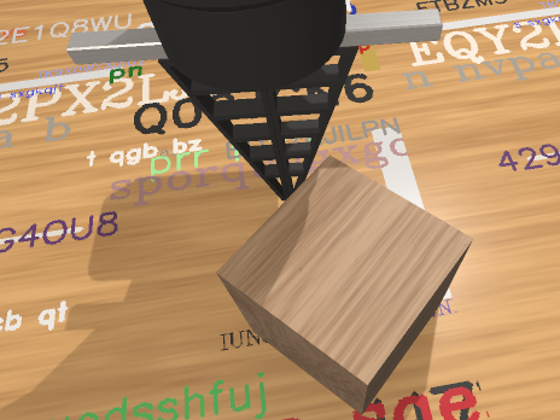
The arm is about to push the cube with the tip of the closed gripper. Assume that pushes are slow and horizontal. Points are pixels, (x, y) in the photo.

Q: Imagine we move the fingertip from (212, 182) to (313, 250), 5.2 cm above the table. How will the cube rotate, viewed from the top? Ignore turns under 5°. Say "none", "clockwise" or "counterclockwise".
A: none
